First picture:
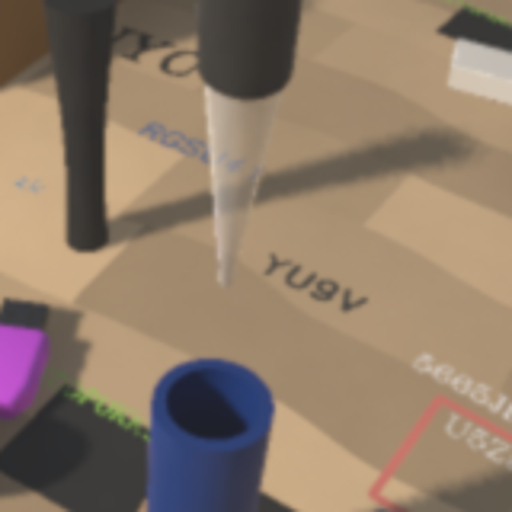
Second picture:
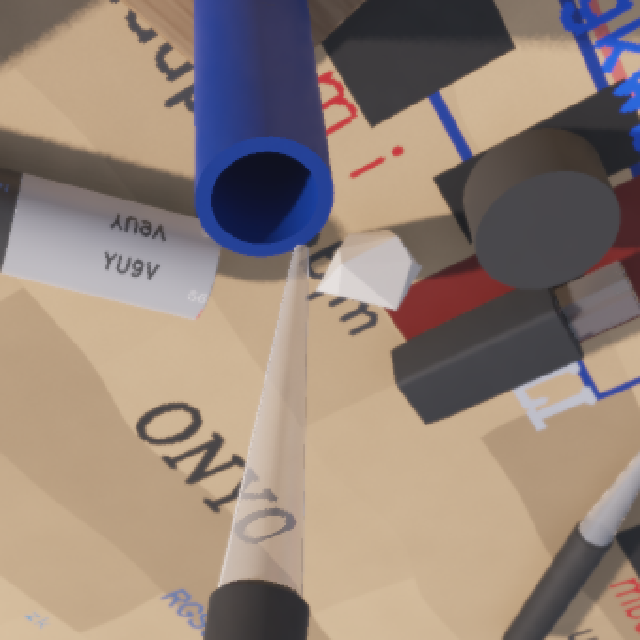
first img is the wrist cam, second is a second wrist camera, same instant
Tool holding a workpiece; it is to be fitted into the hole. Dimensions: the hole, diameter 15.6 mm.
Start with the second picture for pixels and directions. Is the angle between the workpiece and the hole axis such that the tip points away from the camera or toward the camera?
Toward
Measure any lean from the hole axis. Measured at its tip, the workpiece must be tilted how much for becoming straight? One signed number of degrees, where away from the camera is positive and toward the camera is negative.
+12.7°
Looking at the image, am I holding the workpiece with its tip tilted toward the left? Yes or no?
No
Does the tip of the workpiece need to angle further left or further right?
Further left
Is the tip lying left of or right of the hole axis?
Right
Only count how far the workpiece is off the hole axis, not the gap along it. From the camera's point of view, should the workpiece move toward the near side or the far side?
Toward the far side.
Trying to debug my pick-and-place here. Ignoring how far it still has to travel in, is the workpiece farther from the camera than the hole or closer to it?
Closer
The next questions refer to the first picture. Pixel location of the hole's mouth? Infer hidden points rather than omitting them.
(213, 403)
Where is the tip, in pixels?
(226, 282)
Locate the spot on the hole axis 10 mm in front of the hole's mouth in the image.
(217, 362)
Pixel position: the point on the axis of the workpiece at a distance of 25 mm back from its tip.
(234, 188)
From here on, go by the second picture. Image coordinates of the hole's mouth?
(264, 199)
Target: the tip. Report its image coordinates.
(301, 249)
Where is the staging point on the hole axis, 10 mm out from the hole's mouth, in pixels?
(267, 240)
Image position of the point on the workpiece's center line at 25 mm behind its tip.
(282, 412)
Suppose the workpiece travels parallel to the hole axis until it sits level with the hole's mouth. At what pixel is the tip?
(292, 160)
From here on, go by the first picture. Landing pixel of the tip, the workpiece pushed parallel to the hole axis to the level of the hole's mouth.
(217, 370)
